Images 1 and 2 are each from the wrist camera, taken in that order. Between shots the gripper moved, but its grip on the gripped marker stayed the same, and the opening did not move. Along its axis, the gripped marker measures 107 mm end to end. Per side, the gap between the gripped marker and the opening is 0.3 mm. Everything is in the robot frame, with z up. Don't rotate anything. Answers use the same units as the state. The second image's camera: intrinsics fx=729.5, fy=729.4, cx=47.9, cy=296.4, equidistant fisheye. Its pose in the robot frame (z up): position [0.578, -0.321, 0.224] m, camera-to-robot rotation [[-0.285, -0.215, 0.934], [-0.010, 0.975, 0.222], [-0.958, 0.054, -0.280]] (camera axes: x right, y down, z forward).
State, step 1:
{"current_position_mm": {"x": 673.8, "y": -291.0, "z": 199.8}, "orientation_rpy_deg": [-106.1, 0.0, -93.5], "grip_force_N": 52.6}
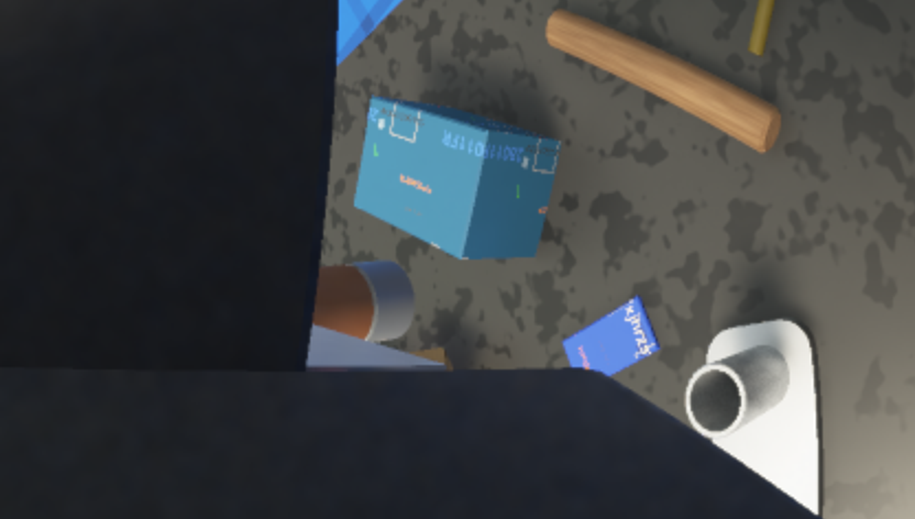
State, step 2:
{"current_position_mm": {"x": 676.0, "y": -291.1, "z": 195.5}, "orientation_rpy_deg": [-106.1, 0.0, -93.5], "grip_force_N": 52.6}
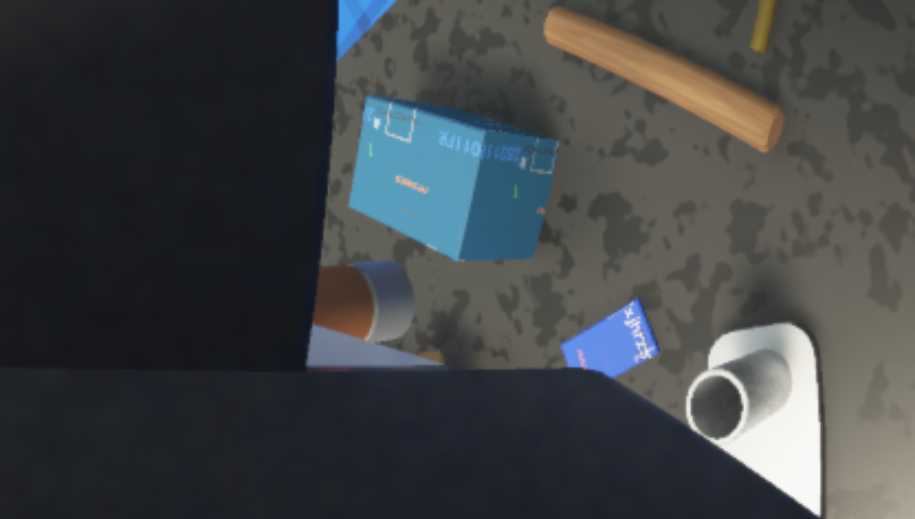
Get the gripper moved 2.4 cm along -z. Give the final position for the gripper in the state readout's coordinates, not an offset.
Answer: {"x": 676.0, "y": -291.1, "z": 171.5}
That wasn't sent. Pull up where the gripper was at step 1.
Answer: {"x": 673.8, "y": -291.0, "z": 199.8}
